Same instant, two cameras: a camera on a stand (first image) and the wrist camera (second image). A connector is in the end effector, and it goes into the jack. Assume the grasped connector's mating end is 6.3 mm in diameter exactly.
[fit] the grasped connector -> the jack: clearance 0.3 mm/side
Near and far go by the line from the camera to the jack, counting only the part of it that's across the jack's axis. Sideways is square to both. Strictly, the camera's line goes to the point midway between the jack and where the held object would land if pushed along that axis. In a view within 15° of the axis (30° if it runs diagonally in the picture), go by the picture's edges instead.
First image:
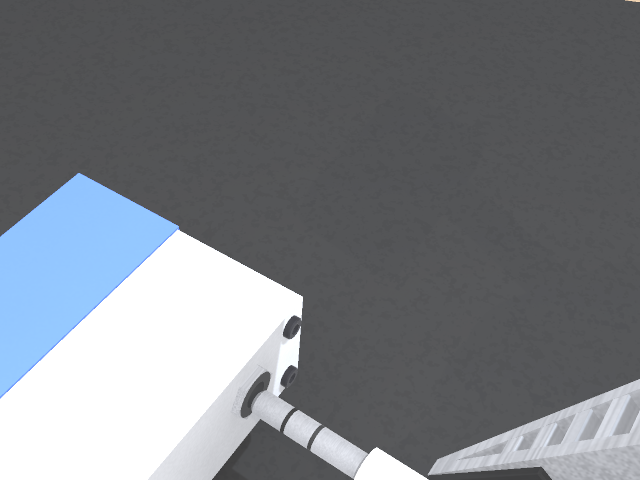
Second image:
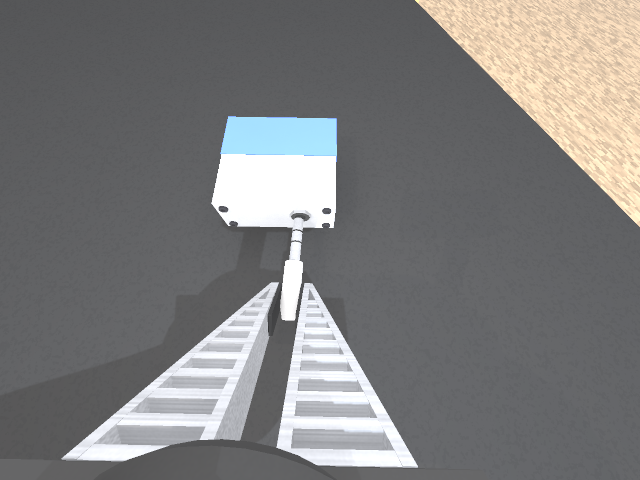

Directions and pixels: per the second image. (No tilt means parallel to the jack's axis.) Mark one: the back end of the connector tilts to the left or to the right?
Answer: left
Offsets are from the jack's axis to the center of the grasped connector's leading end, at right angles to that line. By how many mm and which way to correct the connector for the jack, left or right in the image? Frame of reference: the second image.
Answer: 1 mm right
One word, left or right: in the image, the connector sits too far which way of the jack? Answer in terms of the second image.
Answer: left
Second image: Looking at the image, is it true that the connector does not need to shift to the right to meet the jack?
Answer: No
